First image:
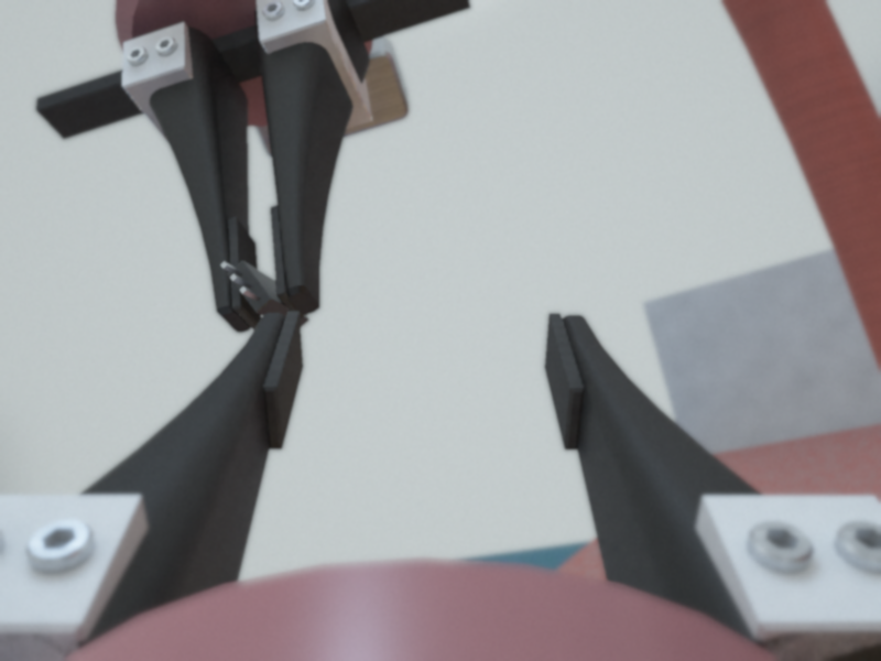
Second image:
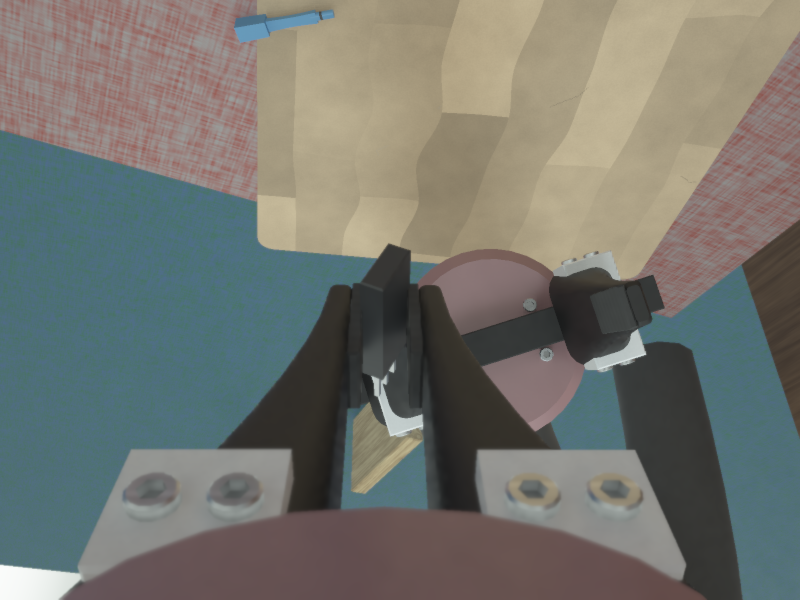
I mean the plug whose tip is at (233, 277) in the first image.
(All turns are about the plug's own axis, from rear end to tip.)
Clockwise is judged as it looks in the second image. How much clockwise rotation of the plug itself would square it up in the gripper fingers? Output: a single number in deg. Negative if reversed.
-26

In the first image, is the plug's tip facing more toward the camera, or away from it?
toward

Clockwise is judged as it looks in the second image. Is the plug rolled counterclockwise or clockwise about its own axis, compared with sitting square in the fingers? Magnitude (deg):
26 degrees clockwise
